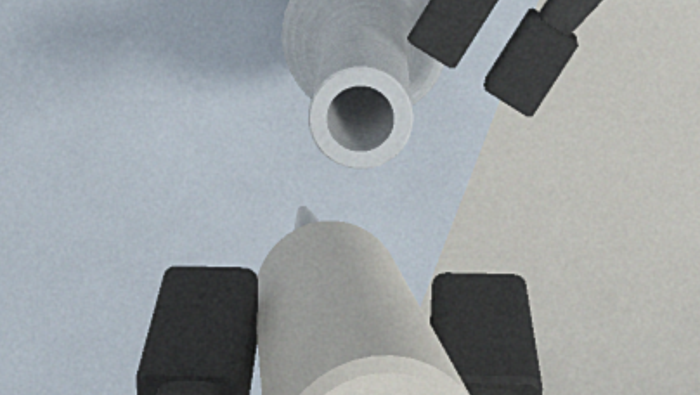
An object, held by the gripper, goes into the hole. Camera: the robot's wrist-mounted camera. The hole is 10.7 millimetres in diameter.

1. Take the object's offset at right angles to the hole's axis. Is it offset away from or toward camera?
Away
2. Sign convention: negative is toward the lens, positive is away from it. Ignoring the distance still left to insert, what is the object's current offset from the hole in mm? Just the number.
15.9
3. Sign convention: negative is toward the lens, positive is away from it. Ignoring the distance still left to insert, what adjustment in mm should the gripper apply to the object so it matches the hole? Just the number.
-15.9
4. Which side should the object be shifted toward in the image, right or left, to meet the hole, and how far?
Right, 6.9 mm
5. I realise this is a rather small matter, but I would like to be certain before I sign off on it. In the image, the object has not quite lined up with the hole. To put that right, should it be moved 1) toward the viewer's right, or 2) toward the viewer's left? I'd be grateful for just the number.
1
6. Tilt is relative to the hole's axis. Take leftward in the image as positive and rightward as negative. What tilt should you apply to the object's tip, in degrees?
-6°
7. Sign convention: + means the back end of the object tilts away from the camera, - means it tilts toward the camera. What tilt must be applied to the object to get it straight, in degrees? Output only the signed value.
+8
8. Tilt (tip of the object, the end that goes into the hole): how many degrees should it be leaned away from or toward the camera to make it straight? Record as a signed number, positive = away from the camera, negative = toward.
-8°
